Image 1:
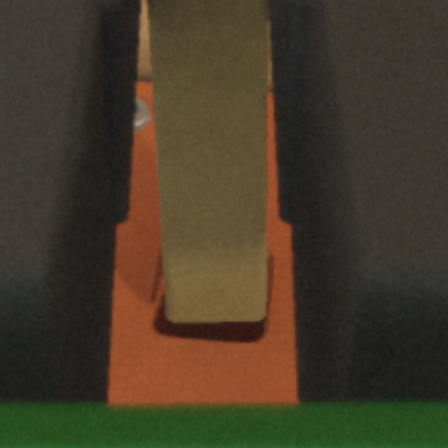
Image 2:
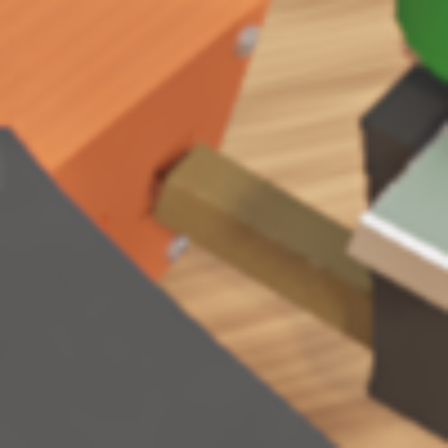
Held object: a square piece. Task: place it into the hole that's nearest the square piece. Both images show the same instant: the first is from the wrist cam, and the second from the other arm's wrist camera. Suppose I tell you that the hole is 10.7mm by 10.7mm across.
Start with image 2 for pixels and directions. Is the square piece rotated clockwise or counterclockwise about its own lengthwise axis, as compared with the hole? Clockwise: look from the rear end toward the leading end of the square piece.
counterclockwise

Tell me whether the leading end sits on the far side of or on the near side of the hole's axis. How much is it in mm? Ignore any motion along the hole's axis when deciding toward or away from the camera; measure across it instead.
0.5 mm to the near side

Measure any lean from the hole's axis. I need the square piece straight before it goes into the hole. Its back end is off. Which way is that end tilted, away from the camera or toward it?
Away from the camera.

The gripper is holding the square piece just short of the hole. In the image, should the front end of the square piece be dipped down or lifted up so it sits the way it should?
down

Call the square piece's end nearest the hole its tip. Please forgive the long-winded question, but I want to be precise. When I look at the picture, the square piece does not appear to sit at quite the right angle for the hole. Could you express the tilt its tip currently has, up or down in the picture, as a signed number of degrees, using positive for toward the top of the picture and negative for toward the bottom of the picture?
+1.5°
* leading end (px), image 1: [215, 281]
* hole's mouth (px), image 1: [212, 288]
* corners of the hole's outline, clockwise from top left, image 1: [164, 238], [271, 247], [263, 341], [150, 331]
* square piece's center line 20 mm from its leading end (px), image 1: [212, 131]
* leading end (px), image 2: [177, 180]
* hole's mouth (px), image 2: [167, 175]
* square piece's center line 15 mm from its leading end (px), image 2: [271, 236]
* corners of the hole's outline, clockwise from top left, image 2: [156, 163], [197, 128], [178, 186], [137, 222]
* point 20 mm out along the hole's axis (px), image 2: [293, 245]
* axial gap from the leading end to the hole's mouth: 1.7 mm
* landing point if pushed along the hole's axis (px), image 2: [166, 174]
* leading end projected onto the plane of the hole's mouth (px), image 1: [215, 291]

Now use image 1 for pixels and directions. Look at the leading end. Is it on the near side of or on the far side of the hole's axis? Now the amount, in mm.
0.3 mm to the near side
